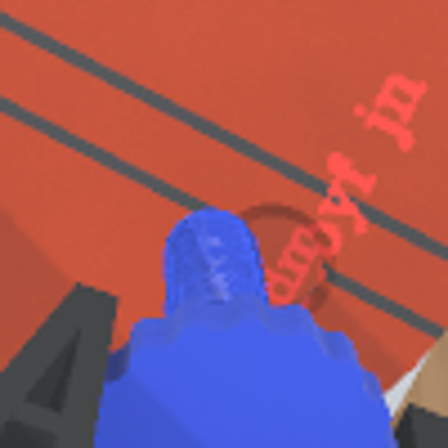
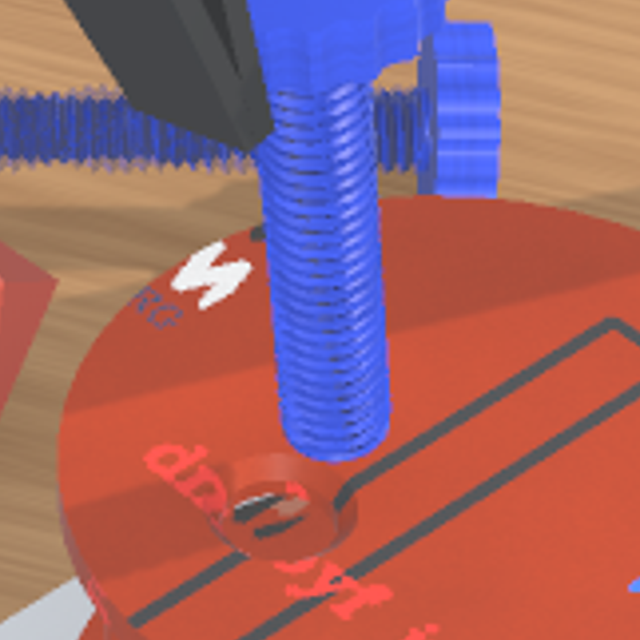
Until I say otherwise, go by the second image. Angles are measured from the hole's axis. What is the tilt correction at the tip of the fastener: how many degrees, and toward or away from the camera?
7° toward the camera
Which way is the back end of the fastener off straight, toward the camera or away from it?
Toward the camera, by 7°.
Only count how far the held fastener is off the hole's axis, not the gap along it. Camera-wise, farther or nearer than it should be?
Farther
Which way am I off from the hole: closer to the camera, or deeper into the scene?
Deeper into the scene.
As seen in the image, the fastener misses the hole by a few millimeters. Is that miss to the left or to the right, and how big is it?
To the right, 5 mm
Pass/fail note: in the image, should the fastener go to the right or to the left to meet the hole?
To the left
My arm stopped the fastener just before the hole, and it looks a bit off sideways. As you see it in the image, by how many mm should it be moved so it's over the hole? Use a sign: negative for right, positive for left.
+5 mm
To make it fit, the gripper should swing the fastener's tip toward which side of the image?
Left
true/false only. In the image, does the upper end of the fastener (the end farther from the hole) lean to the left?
true
